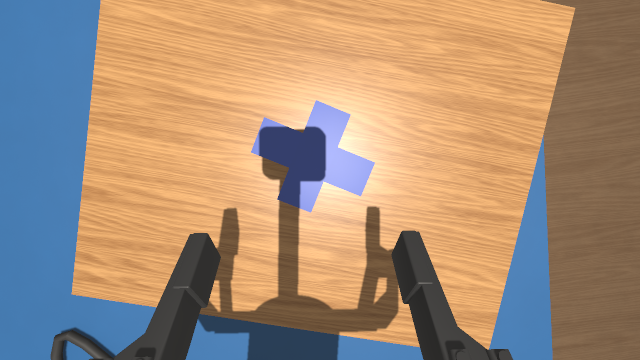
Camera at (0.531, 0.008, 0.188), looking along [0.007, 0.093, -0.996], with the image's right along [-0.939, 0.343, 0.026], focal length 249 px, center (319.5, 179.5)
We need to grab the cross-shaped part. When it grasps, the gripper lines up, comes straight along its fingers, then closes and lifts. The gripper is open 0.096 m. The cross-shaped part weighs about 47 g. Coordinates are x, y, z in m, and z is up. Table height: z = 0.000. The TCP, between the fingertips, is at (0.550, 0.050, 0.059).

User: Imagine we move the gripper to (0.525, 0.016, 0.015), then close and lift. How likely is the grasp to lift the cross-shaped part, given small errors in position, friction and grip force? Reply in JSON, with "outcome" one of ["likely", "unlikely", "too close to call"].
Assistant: {"outcome": "too close to call"}

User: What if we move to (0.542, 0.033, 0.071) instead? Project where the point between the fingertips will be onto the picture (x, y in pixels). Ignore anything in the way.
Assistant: (308, 215)

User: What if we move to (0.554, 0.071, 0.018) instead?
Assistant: (313, 253)

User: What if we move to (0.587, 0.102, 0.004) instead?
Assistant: (287, 298)

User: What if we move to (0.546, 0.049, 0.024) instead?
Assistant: (314, 223)
